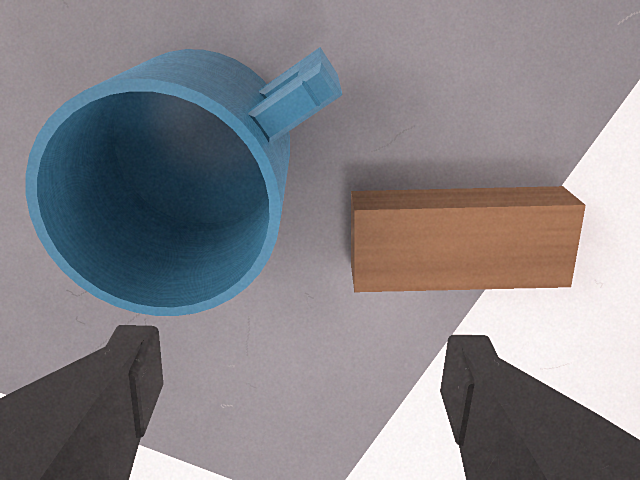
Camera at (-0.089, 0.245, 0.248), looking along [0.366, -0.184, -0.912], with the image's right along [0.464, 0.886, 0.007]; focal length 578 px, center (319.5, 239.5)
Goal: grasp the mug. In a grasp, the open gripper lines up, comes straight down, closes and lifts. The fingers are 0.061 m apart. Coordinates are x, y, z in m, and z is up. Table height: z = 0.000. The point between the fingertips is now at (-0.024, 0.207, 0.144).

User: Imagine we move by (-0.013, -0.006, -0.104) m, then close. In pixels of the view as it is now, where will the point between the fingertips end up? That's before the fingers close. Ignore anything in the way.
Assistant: (278, 175)

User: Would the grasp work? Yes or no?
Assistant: Yes

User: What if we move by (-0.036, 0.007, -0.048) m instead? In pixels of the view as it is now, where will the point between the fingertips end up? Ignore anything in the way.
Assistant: (263, 143)

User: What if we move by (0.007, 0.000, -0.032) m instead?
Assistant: (317, 308)

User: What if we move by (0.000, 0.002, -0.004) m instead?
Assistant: (310, 346)

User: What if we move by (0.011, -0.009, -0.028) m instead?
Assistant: (294, 339)

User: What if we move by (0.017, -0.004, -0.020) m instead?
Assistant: (321, 369)

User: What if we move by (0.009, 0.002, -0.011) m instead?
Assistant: (327, 357)

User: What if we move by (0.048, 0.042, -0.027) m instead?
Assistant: (520, 371)
